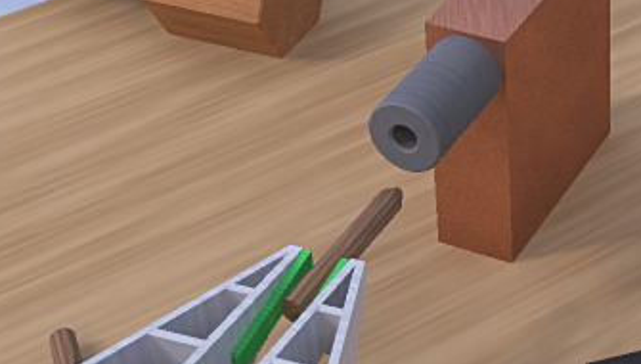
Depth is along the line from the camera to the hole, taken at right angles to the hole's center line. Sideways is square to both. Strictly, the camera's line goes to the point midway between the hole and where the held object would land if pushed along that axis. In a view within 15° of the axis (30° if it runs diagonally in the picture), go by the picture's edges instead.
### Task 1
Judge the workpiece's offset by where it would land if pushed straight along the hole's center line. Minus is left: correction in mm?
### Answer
-5.6 mm
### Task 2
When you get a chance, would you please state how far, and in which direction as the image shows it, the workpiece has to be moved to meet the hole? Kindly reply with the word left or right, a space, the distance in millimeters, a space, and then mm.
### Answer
left 5.6 mm
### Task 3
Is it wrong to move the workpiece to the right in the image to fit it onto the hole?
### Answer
Yes
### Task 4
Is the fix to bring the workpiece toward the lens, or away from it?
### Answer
Toward the lens, 9.1 mm.
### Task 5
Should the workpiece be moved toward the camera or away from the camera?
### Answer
toward the camera
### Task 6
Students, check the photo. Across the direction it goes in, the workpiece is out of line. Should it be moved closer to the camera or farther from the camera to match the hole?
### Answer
Closer
